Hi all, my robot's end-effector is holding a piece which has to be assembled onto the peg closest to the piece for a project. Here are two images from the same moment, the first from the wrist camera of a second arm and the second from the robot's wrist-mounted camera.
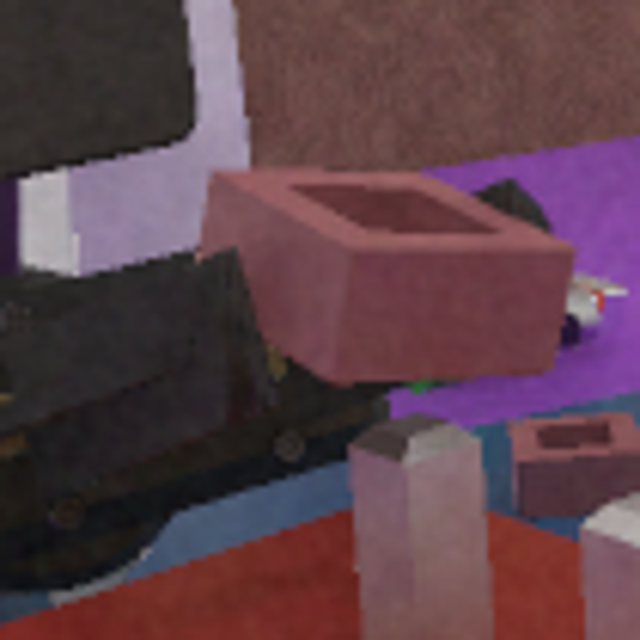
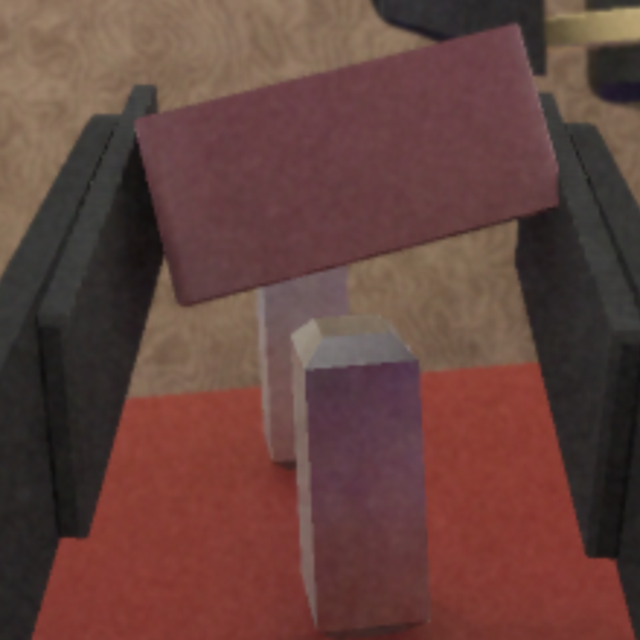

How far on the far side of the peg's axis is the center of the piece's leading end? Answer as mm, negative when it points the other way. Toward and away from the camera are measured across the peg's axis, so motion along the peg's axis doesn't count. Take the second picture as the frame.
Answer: -7.1
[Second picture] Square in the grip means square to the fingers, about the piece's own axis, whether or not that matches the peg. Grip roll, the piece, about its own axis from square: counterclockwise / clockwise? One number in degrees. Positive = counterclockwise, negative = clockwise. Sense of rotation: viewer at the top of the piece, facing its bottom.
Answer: +5
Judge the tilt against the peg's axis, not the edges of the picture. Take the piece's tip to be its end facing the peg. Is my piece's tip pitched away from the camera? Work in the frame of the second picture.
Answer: No.
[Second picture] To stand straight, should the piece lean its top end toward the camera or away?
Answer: toward
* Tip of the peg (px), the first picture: (413,424)
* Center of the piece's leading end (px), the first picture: (370,331)
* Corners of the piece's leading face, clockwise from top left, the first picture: (185,290), (404,286), (558,374), (329,385)
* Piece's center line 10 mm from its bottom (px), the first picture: (386,242)
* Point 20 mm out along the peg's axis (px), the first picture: (399,238)
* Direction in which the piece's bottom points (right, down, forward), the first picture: [-0.19, 0.96, 0.19]
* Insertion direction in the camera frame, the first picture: [0.06, 0.98, 0.17]
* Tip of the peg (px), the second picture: (350,325)
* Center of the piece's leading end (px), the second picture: (356,245)
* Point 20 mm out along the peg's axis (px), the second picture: (340,104)
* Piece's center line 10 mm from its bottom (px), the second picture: (326,129)
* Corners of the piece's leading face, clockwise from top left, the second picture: (191,276), (484,199), (574,205), (176,310)
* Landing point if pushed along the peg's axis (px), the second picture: (360,349)
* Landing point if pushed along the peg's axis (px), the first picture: (376,410)
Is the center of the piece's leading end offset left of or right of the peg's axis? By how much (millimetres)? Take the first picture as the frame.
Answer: 3.9 mm left
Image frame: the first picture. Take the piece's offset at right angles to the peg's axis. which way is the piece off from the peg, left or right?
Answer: left
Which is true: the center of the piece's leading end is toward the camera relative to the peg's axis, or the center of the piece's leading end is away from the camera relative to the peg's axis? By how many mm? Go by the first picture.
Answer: 6.0 mm away
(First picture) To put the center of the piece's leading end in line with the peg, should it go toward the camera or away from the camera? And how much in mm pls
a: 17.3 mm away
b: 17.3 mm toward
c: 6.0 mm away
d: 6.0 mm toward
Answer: d
